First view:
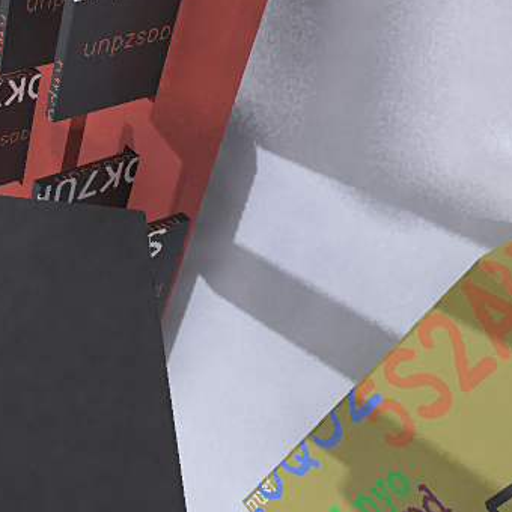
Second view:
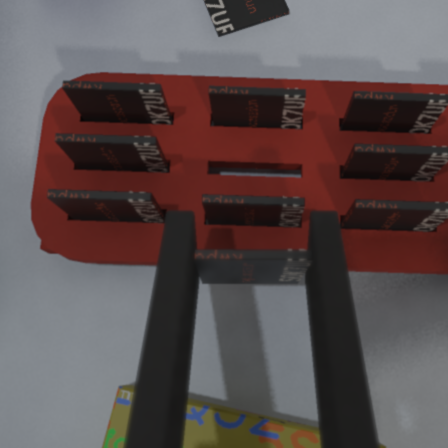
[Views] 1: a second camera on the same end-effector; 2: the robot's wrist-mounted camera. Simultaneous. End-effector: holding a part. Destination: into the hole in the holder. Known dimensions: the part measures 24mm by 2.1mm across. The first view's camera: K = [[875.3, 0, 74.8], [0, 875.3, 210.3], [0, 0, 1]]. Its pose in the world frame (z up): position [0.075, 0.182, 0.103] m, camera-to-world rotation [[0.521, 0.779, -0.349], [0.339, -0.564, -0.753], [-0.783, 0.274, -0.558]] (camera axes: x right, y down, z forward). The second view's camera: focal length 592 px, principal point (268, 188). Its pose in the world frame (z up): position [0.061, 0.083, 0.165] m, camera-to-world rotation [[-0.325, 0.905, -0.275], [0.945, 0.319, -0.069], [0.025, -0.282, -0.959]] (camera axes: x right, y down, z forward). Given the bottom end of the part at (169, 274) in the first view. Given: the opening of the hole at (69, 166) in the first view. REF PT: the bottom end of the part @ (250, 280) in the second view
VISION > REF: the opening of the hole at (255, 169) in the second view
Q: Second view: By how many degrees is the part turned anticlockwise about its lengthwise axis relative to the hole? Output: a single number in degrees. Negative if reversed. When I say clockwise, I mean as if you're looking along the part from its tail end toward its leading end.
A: 2

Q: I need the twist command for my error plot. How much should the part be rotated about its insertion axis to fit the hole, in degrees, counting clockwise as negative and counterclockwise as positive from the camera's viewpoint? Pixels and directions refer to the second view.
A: -2°

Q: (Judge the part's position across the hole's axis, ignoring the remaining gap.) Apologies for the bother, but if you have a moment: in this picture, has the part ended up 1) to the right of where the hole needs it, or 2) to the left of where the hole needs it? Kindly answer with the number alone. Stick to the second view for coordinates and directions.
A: 2

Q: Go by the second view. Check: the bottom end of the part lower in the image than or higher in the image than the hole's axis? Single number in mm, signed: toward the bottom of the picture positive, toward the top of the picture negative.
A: 30
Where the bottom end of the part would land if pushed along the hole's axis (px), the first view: (180, 270)
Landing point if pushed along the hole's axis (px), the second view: (250, 281)
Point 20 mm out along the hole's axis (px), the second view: (255, 142)

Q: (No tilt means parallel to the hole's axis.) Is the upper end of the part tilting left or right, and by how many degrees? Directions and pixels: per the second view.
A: Right, 2 degrees
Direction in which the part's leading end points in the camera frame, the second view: [-0.05, 0.31, 0.95]
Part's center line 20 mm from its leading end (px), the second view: (252, 265)
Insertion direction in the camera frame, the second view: [-0.03, 0.28, 0.96]

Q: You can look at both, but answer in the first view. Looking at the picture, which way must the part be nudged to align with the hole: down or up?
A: Up

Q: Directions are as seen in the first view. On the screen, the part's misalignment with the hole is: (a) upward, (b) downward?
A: (b) downward
